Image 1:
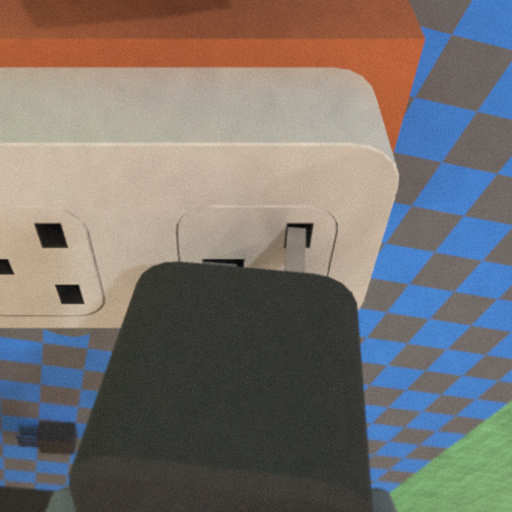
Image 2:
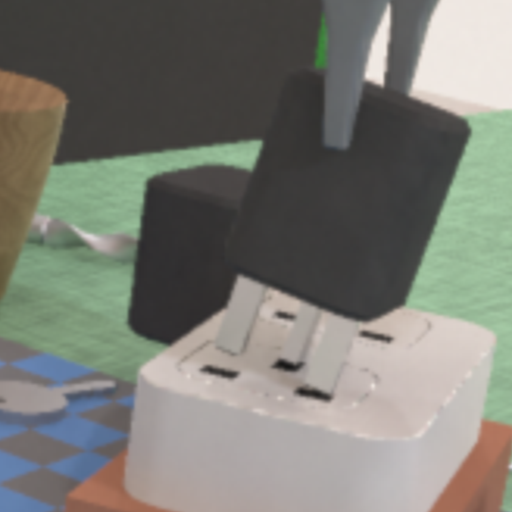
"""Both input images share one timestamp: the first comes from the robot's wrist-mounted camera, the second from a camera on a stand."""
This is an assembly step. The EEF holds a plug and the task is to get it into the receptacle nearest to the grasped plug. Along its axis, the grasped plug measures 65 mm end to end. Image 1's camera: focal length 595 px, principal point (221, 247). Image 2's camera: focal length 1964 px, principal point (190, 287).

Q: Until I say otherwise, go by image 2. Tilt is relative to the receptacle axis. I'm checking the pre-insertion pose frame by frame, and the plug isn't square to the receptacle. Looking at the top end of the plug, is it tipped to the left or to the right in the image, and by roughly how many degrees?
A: To the right, about 11.3°
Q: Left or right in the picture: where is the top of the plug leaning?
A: Right
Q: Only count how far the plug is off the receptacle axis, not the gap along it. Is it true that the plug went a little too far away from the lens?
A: Yes
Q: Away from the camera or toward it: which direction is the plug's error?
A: Away from the camera.
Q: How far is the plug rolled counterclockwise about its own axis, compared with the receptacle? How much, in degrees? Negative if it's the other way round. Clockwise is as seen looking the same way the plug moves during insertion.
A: 0.0
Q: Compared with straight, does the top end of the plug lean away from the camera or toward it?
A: away
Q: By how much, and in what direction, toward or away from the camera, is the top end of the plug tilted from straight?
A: 4.6° away from the camera
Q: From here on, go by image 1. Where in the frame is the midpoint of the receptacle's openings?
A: (254, 266)
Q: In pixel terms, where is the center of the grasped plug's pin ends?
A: (251, 271)
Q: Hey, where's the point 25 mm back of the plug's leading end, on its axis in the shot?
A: (240, 350)
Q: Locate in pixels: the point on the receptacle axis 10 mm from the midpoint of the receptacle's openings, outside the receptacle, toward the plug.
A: (256, 300)
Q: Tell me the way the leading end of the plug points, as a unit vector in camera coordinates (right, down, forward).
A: [0.12, -0.62, 0.77]
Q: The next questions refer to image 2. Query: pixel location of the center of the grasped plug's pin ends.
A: (283, 365)
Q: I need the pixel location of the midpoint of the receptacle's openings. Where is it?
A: (278, 372)
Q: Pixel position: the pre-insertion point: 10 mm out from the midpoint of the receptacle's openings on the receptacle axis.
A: (285, 330)
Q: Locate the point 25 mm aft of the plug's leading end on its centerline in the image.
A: (322, 262)
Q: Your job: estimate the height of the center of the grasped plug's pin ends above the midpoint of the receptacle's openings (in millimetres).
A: 2
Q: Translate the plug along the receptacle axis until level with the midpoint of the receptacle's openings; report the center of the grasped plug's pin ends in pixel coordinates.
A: (282, 372)
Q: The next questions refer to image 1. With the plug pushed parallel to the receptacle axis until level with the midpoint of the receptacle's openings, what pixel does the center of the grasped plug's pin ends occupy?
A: (251, 265)
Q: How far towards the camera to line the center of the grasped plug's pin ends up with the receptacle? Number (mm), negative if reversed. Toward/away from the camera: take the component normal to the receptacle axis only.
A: -1
